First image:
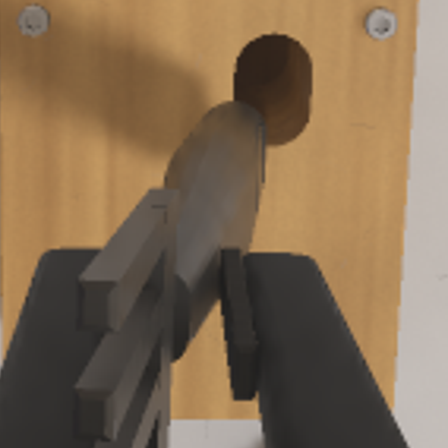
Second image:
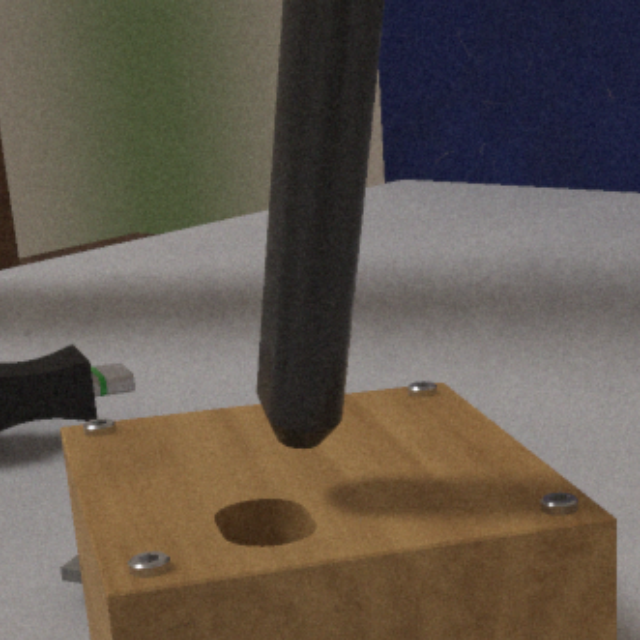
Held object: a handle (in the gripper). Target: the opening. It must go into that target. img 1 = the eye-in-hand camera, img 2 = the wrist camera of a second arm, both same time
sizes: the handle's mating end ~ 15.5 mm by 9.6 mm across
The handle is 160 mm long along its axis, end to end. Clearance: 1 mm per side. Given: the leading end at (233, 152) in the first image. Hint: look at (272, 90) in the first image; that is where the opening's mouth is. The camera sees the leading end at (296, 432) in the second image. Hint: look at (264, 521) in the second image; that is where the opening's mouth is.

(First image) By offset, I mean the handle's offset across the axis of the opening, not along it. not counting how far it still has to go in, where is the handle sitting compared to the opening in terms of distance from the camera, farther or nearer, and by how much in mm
farther, 4.9 mm
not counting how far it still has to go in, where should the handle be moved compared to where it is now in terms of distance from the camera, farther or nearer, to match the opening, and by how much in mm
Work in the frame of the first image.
nearer, 4.9 mm
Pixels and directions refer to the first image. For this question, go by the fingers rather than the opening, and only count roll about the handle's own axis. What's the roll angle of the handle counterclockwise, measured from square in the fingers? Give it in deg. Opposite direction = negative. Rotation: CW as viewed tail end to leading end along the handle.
-1
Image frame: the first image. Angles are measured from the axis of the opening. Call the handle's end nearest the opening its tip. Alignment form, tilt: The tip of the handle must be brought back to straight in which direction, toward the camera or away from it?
The tip must be brought back 13° toward the camera.
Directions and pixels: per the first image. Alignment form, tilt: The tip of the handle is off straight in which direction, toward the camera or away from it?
The tip is off straight by 13° away from the camera.
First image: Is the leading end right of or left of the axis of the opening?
left
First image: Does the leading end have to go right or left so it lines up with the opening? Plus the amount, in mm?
right, 7.8 mm
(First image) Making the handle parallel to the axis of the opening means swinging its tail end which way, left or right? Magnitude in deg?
right, 3°
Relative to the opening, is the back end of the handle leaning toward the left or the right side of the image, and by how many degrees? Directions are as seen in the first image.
Toward the left side, 3 degrees
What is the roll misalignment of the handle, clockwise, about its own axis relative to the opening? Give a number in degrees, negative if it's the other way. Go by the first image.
+1
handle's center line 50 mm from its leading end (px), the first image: (214, 194)
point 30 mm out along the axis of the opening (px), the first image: (292, 151)
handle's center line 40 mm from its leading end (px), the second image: (323, 119)
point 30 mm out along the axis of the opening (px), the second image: (243, 281)
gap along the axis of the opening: 9.0 mm
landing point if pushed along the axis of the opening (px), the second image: (301, 497)
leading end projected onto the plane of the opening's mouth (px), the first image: (229, 134)
